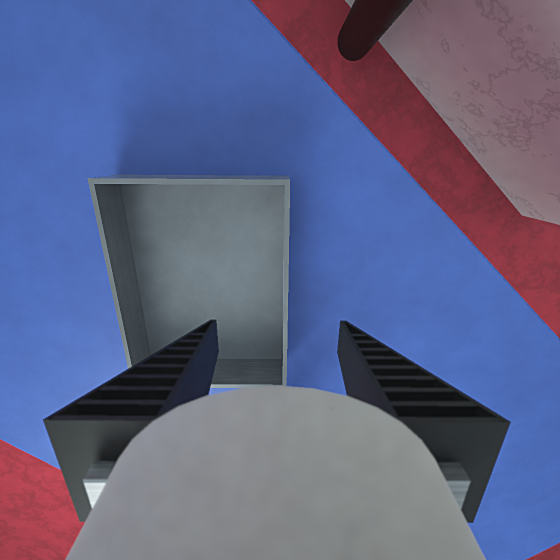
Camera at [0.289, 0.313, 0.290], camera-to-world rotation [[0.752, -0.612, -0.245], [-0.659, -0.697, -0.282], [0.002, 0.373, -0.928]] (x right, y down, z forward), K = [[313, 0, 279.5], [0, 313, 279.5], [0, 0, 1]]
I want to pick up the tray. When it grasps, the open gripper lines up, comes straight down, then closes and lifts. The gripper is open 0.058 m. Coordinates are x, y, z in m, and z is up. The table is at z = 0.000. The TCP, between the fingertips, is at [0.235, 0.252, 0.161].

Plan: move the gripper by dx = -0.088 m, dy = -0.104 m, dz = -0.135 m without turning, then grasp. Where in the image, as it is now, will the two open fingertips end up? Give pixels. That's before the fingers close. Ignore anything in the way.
[253, 378] and [309, 379]

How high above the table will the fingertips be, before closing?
0.027 m

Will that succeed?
No

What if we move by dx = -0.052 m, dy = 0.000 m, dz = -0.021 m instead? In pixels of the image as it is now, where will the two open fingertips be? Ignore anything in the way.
[161, 367] and [260, 368]

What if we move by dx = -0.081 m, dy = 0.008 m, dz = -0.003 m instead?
[103, 408] and [210, 408]

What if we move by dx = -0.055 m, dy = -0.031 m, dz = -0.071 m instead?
[213, 353] and [289, 353]

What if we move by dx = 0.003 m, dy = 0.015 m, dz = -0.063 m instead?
[222, 267] and [311, 267]

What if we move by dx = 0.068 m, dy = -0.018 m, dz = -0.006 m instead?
[351, 270] and [476, 271]

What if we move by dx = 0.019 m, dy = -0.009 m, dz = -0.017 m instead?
[261, 309] and [372, 309]

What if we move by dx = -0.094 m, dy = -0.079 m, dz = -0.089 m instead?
[225, 398] and [290, 399]

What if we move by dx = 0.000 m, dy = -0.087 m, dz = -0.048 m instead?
[318, 379] and [401, 379]
